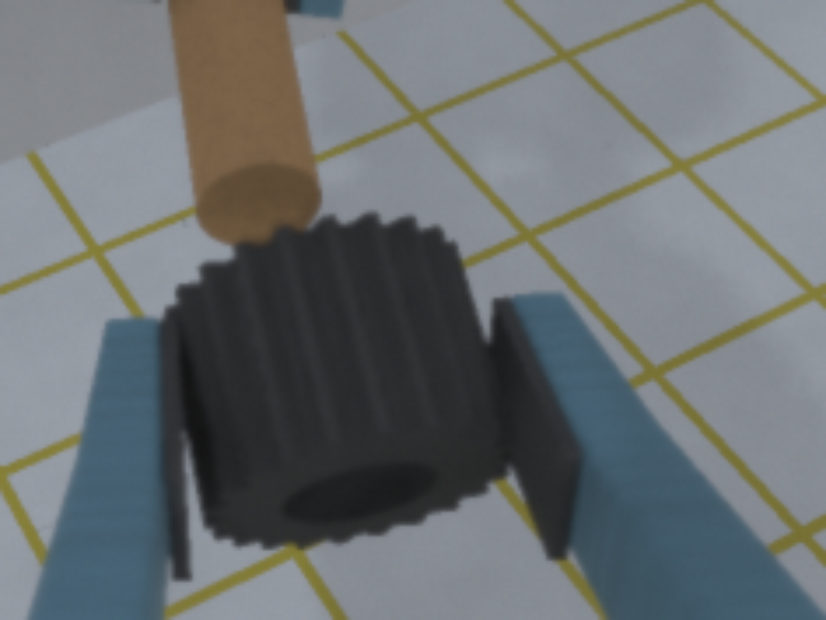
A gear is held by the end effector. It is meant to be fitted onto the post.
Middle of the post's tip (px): [259, 207]
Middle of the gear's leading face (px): [310, 296]
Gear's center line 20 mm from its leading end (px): [358, 487]
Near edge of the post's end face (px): [250, 165]
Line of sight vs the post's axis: 50 degrees
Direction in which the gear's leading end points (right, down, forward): [-0.17, -0.91, 0.38]
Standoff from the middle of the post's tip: 13.1 mm
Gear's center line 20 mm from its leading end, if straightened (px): [344, 477]
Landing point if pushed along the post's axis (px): [291, 193]

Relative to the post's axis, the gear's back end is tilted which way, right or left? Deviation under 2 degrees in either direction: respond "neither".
Right

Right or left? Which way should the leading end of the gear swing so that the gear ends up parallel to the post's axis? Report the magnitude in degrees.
Right, 3 degrees

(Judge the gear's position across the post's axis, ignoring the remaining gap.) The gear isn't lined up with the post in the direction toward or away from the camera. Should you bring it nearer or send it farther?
Farther

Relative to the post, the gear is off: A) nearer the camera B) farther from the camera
A

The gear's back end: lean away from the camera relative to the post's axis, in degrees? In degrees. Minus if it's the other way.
9

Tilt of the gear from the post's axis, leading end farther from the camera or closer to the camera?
Closer
